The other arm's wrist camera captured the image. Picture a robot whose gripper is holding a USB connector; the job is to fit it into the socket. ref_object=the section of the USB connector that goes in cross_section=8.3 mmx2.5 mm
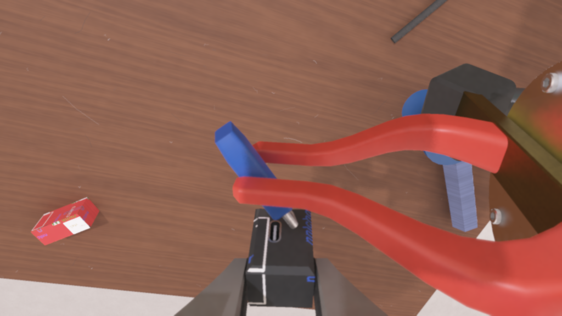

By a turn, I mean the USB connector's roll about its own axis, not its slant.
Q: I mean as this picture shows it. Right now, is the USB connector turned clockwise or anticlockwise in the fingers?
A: Anticlockwise
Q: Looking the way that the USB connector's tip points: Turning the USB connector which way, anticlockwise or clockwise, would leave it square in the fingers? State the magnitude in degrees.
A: Clockwise, 20°
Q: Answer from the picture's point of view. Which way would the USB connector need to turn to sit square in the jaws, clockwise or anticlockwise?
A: Clockwise
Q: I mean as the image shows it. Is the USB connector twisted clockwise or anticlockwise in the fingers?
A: Anticlockwise
